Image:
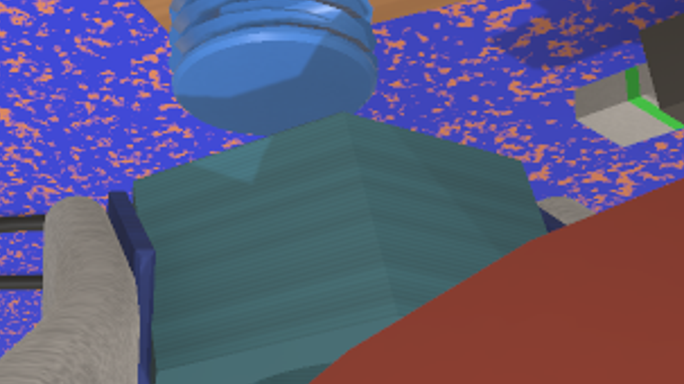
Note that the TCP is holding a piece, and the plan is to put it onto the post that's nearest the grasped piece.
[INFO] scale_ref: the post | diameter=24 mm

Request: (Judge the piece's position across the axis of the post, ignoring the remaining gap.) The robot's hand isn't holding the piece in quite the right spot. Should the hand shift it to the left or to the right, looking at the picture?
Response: It should shift it to the left.
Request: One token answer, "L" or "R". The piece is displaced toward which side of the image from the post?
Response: R
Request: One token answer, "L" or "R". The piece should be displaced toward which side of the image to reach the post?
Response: L
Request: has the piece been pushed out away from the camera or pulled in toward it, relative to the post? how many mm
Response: pushed out away from the camera, 1.2 mm
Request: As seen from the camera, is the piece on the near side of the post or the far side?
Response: far
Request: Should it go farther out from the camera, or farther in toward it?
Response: Farther in toward the camera, 1.2 mm.
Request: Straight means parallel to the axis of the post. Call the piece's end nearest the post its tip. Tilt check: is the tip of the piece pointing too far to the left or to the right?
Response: left
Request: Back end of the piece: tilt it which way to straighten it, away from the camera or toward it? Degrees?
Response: Away from the camera, 2°
